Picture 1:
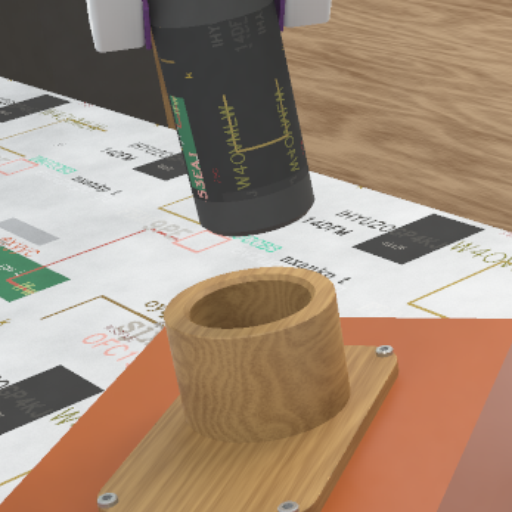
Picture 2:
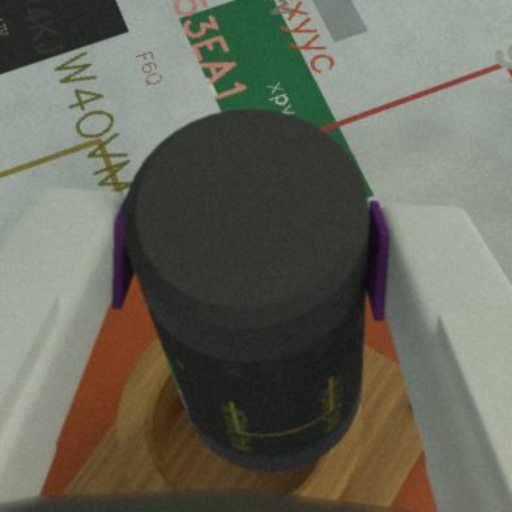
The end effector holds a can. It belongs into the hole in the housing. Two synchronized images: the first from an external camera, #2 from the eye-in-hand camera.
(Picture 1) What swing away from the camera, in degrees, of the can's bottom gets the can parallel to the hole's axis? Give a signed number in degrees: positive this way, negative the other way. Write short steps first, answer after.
If it were straight, the can would be seen about 71° from end-on
It's seen about 71° from end-on
Its upper end leans 71 - 71 = 0°
Answer: 0
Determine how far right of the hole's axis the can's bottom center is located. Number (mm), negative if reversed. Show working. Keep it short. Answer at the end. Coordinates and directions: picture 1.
Bottom at (258, 216), hole at (249, 300)
Gap along the axis ≈ 24.0 mm
Pushed straight in, it lands at (272, 295)
Its miss has a component of 23.4 px right
Scale that way ≈ 3.52 px/mm
Offset = 23.4 / 3.52 = 6.6 mm
Answer: 6.6
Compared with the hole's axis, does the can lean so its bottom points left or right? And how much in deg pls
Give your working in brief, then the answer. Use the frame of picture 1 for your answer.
Bottom at (258, 216)
50 mm back along its center line: (217, 36)
If it were straight, that would be at (227, 35)
The difference has a component of 9.7 px left
At about 3.85 px/mm, that's 9.7 / 3.85 = 2.5 mm
Its upper end leans asin(2.5 / 50) = 3° that way, so its bottom points right
Answer: right, 3°
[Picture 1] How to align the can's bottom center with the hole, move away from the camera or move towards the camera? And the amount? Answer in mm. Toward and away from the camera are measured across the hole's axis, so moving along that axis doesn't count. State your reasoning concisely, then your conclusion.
Picture 1: bottom at (258, 216), hole at (249, 300)
Picture 2: bottom at (272, 385), hole at (239, 419)
Let g be the gap along the axis, d the offset away from picture 1's camera, and s the offset to the right in picture 1
s ≈ 6.6 mm
In picture 1 it looks 22.3 mm out along the axis: 0.92 g + 0.38 d = 22.3
In picture 2 it looks 5.4 mm out along the axis: 0.28 g + 0.93 d - 0.25 s = 5.4
Solving: g = 24.1 mm, d = 0.3 mm
Answer: towards, 0.3 mm
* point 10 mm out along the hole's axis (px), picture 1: (243, 267)
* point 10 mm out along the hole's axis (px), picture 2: (238, 404)
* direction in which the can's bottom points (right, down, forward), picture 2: [0.05, 0.52, 0.85]
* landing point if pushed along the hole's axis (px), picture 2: (273, 422)
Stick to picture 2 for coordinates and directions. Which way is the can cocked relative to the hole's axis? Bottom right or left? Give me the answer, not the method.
right
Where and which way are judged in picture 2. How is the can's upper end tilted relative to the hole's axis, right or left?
left
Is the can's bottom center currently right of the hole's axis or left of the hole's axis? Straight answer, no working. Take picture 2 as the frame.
right
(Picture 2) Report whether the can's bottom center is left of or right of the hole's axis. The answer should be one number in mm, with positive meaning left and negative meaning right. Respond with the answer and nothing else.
-6.6
